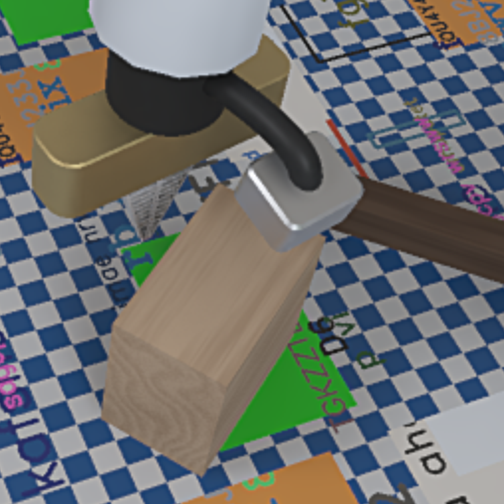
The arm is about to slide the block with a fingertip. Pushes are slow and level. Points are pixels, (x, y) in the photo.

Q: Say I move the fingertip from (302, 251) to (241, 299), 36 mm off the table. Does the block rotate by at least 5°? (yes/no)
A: no
